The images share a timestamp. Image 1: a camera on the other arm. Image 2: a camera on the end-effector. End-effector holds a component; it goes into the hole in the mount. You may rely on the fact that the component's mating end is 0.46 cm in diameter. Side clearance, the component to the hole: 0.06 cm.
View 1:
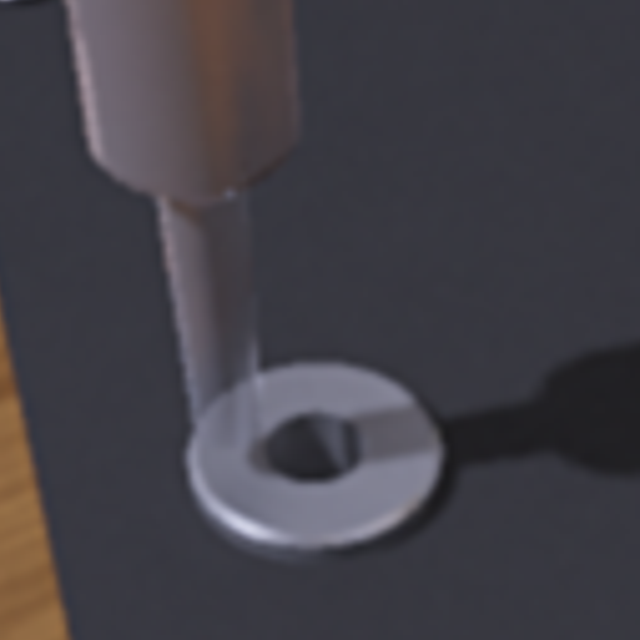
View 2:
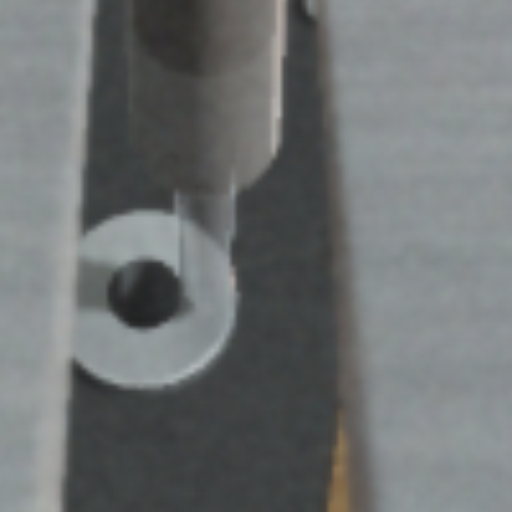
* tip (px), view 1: (228, 425)
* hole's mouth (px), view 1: (314, 447)
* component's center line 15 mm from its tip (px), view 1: (206, 227)
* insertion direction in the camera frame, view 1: [-0.03, 0.61, 0.79]
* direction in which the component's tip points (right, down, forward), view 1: [-0.03, 0.59, 0.81]
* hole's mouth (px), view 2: (144, 293)
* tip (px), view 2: (204, 284)
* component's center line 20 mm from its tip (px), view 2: (204, 142)
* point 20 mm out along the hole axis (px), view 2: (136, 160)
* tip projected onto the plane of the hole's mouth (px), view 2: (205, 303)
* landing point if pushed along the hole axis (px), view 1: (232, 463)
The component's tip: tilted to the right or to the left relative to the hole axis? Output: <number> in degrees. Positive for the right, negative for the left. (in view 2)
-1
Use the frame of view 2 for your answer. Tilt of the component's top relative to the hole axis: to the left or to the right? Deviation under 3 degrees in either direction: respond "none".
none
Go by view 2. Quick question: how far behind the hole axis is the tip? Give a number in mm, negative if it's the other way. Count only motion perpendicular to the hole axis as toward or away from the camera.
-1
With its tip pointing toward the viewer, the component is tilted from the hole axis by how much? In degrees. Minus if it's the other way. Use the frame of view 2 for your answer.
1
